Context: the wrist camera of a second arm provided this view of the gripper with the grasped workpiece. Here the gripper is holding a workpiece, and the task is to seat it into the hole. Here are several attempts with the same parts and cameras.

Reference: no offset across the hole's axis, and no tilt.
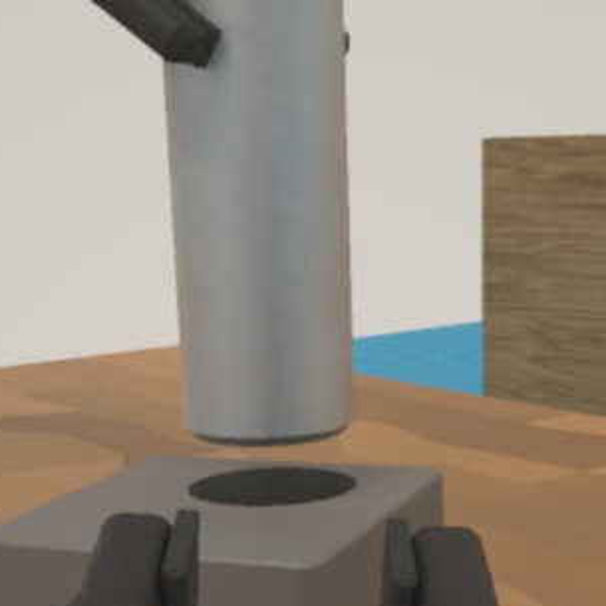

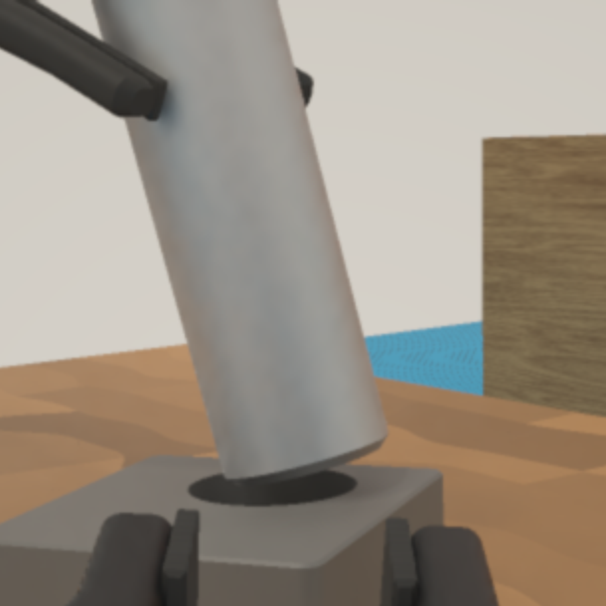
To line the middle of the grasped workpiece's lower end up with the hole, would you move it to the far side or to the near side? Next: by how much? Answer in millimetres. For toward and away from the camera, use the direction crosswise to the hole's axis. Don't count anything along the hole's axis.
Far side, 1 mm

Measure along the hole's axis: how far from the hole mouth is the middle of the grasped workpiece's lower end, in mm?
4 mm

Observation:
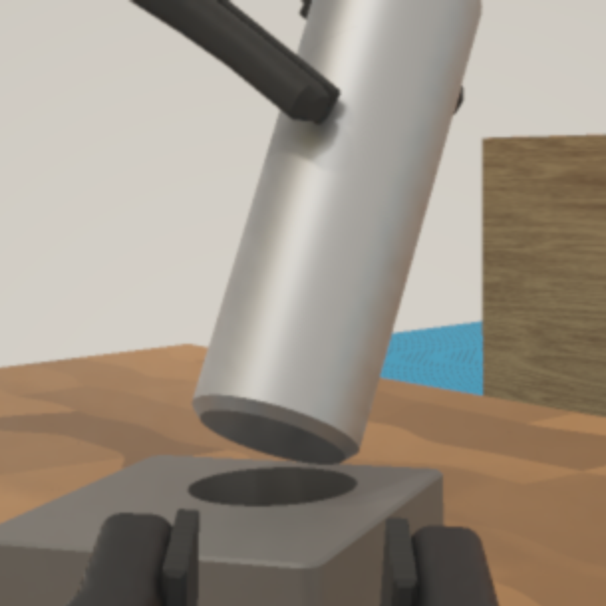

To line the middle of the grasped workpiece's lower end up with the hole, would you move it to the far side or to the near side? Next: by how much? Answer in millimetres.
Far side, 7 mm

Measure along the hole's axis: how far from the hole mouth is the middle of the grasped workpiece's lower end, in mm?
10 mm

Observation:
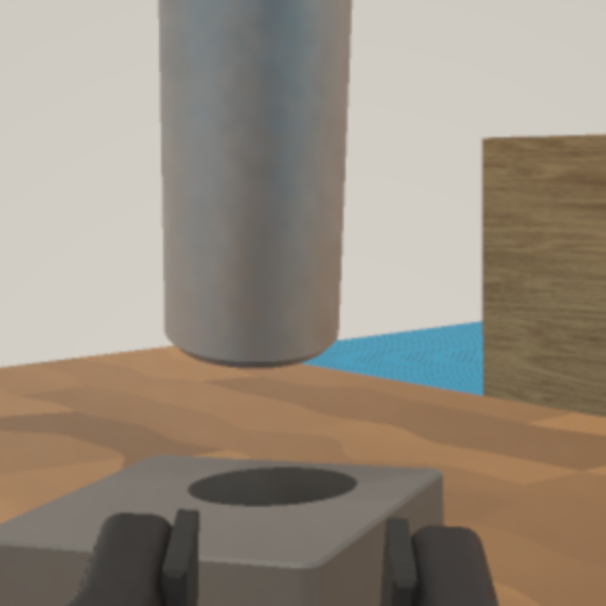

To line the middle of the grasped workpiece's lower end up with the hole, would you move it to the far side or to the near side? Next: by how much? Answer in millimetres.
Far side, 1 mm

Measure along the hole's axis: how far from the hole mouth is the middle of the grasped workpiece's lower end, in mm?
27 mm

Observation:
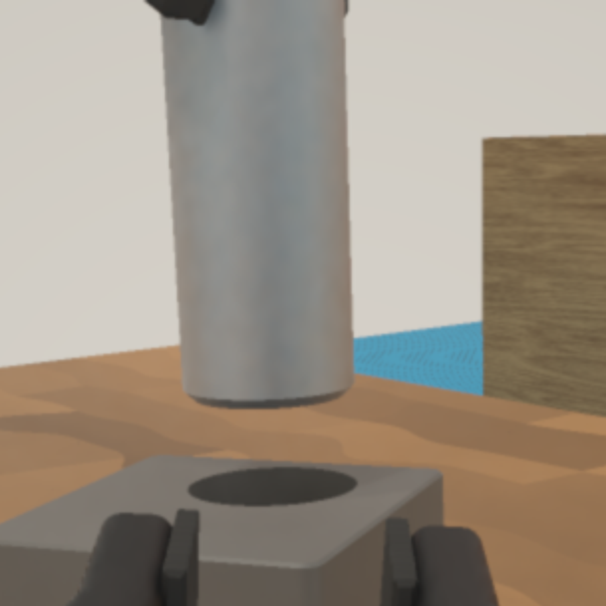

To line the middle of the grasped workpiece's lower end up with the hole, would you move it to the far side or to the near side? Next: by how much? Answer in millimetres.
0 mm

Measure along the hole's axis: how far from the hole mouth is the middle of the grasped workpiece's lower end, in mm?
17 mm

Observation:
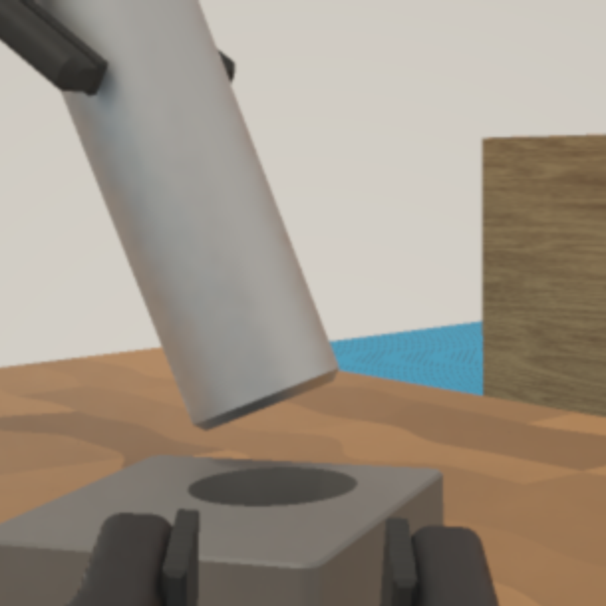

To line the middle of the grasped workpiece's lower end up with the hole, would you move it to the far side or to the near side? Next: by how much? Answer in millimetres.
Near side, 24 mm

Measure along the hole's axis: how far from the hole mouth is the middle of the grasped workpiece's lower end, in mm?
10 mm

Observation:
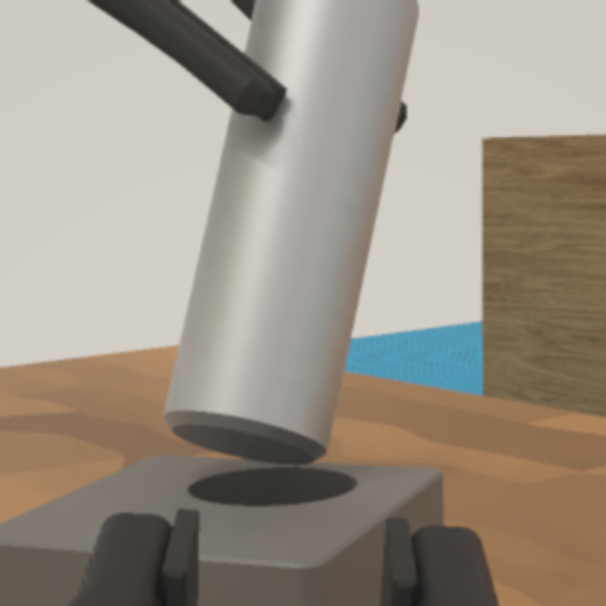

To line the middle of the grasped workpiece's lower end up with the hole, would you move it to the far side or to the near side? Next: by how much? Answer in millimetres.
Near side, 4 mm

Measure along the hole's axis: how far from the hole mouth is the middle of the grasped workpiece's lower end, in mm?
7 mm

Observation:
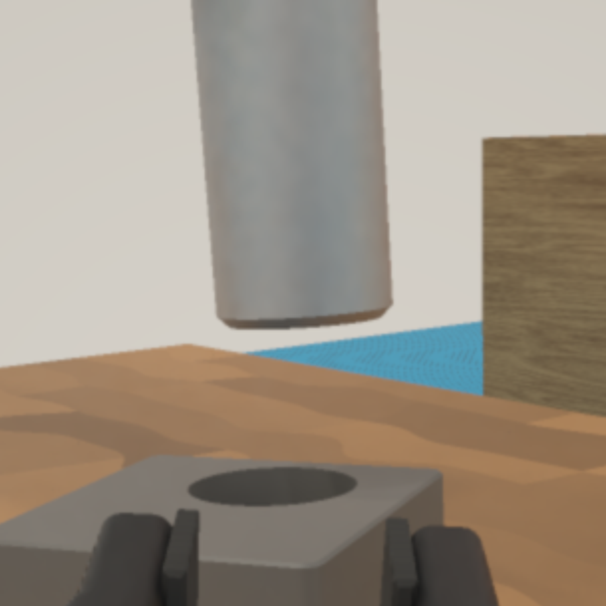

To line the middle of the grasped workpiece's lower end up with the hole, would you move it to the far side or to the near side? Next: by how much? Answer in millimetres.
Far side, 5 mm

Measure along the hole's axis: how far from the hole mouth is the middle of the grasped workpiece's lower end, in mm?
30 mm
